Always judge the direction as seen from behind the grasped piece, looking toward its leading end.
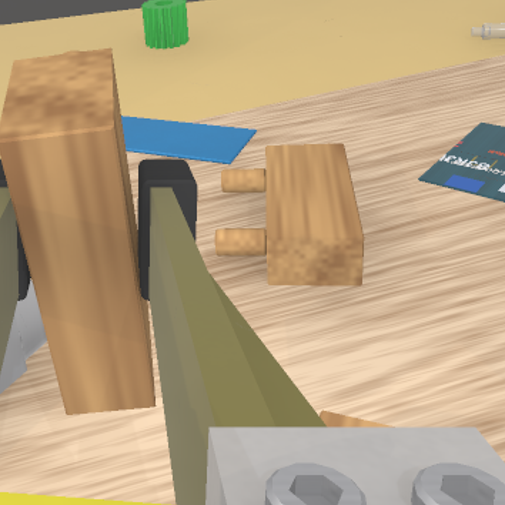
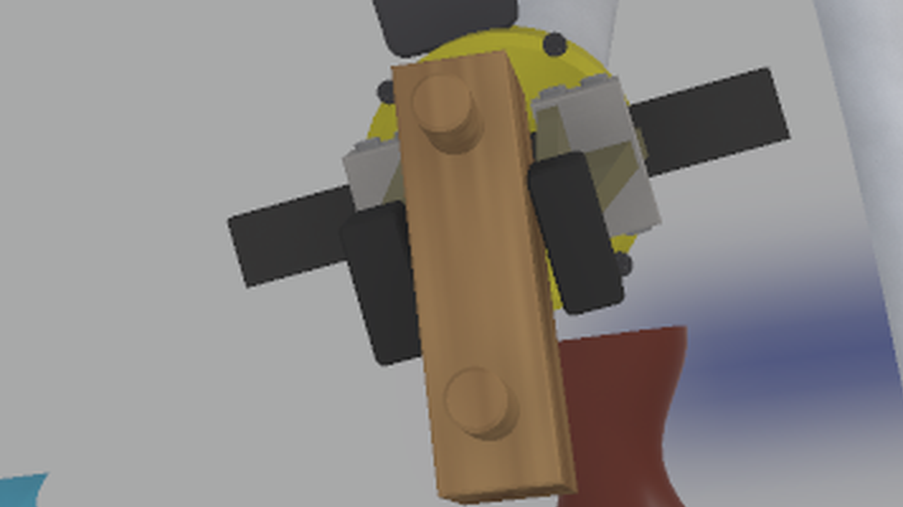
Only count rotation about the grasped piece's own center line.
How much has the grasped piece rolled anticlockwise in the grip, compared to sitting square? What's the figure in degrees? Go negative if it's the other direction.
8
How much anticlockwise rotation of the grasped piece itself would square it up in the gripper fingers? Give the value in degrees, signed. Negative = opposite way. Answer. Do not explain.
-8
